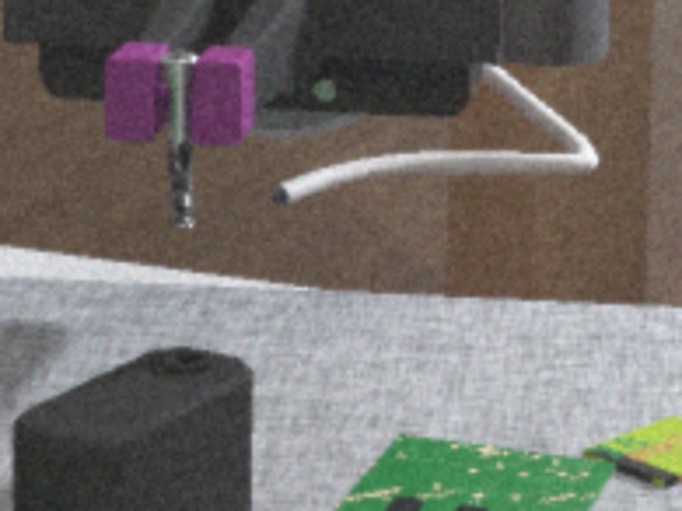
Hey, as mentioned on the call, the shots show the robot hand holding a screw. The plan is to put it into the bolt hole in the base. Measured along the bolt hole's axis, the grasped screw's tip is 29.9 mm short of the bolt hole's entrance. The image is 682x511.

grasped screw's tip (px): (181, 224)

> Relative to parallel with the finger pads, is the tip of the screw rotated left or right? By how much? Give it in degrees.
right, 1 degree
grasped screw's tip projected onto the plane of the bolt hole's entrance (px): (180, 367)

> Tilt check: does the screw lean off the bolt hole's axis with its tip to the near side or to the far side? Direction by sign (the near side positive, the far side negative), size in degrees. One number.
-3

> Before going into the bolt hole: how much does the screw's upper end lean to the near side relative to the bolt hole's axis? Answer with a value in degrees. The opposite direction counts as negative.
3
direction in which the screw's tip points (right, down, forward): [0.01, 0.99, 0.15]
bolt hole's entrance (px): (187, 357)

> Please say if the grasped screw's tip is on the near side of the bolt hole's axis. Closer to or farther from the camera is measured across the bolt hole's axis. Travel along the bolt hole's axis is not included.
yes
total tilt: 3 degrees
